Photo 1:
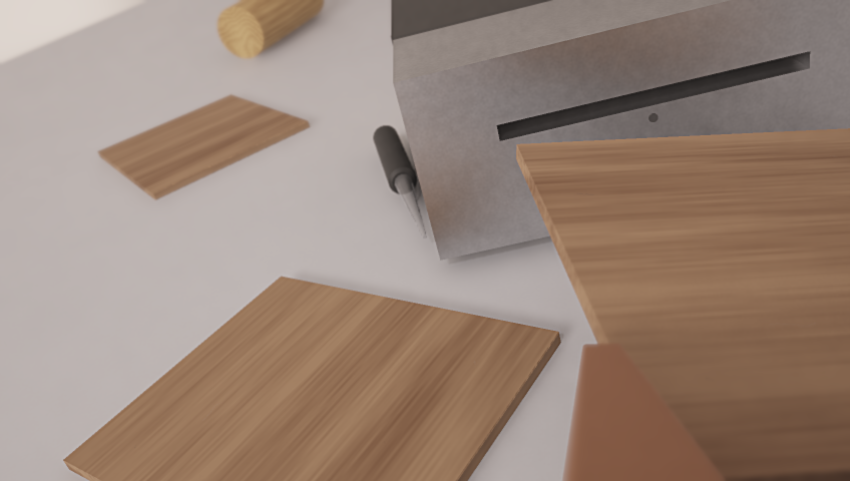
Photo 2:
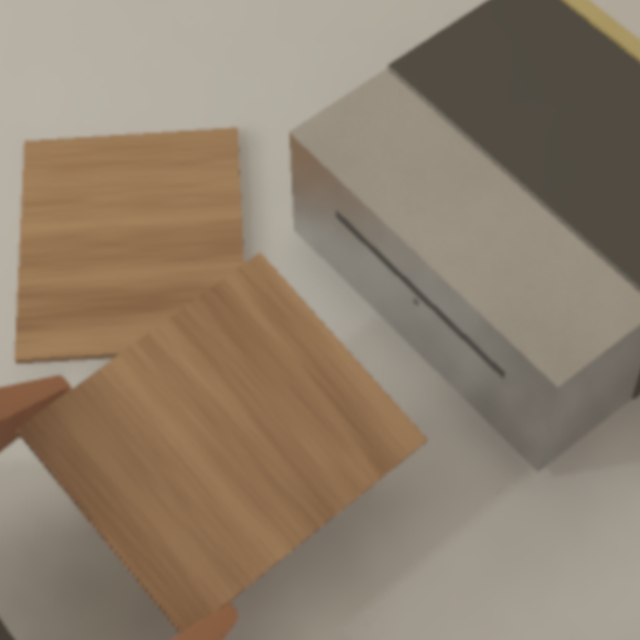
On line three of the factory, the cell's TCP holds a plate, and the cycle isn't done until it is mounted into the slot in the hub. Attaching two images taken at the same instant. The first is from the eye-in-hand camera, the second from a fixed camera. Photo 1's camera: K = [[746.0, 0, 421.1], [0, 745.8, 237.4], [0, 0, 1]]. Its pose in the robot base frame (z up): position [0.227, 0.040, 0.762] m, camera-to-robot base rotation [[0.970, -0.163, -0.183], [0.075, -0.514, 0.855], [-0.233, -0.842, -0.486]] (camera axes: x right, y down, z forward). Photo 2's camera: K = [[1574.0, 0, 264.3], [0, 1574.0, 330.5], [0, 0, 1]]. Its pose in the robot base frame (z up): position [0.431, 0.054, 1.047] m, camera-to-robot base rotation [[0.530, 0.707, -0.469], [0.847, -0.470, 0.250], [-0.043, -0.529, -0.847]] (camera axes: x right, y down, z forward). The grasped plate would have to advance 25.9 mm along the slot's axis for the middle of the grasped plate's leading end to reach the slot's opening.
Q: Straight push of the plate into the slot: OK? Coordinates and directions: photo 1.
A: No. Roll the plate 12.2° counterclockwise, as seen from its back end. Then push it straight in.

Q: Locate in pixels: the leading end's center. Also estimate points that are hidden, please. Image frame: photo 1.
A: (693,142)

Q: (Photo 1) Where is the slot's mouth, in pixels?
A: (651,97)

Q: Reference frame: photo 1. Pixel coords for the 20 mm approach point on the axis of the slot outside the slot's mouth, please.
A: (682,131)

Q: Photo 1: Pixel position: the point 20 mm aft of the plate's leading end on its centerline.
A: (740,189)

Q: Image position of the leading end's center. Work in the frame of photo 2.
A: (342,345)

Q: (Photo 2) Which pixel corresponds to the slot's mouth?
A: (417,291)

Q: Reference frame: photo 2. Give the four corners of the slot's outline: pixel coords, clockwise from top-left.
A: (335,208), (505,372), (504,380), (335,217)

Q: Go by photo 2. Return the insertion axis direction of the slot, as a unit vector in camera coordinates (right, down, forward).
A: [0.78, -0.54, 0.30]

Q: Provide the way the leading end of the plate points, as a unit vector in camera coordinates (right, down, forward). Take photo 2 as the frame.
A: [0.76, -0.57, 0.31]

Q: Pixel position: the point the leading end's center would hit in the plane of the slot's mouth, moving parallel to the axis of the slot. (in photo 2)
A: (417,291)

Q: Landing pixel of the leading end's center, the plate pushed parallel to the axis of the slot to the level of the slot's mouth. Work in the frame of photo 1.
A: (651,96)

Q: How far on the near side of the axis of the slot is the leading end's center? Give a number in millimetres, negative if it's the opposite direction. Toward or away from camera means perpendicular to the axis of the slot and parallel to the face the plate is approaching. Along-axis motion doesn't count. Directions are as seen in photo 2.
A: 0.1
